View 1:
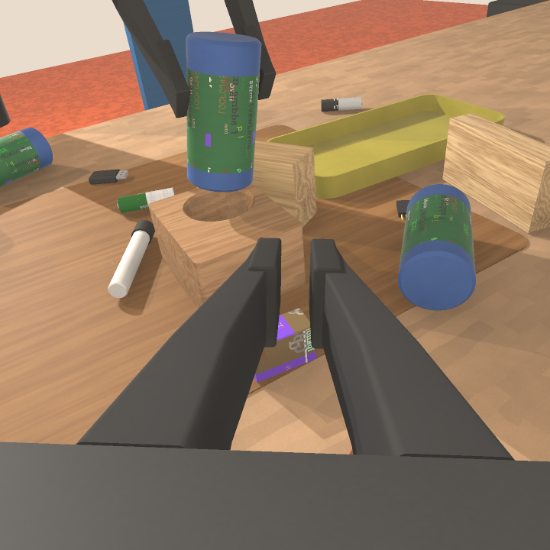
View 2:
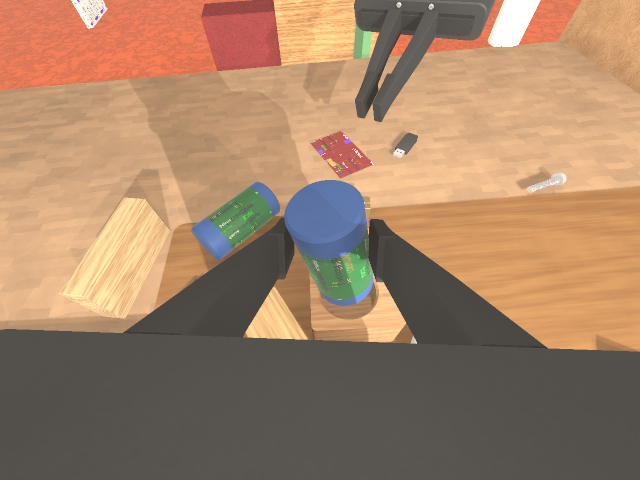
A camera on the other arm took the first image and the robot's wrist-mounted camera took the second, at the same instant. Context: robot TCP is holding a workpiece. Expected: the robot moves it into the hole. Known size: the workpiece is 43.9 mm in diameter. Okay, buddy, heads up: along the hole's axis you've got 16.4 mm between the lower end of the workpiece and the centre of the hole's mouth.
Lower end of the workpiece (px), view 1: (220, 180)
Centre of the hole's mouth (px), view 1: (219, 203)
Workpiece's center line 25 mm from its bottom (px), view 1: (221, 144)
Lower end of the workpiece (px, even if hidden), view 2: (345, 280)
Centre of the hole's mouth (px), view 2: (348, 289)
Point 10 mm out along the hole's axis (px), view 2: (348, 284)
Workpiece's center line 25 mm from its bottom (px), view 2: (340, 264)
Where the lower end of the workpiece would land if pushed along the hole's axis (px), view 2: (344, 288)
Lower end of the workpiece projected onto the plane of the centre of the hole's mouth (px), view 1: (223, 202)
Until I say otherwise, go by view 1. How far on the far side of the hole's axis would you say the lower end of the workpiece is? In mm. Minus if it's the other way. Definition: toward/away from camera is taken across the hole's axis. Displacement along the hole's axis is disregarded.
0.2
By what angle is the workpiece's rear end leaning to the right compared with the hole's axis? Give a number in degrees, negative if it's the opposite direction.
11
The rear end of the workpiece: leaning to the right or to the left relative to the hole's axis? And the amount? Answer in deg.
11° right
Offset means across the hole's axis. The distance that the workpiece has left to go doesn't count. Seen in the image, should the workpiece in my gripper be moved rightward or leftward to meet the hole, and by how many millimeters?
Leftward, 3.4 mm
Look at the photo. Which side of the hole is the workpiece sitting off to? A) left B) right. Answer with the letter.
B
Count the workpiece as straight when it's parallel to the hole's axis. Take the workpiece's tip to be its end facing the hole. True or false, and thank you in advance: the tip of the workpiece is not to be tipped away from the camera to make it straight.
False
